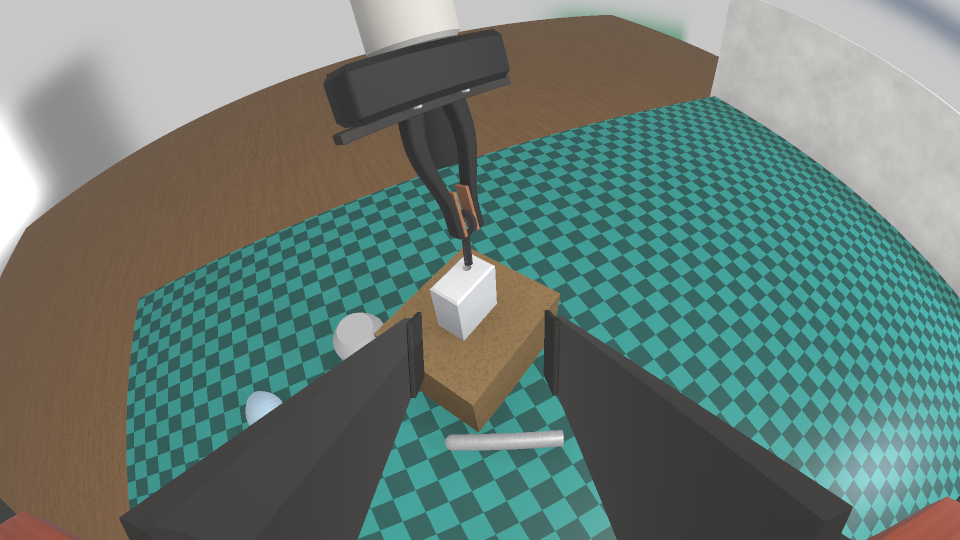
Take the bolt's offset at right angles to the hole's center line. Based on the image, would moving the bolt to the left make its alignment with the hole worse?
No
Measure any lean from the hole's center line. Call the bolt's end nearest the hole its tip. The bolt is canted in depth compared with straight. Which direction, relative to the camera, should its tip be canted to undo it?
Away from the camera
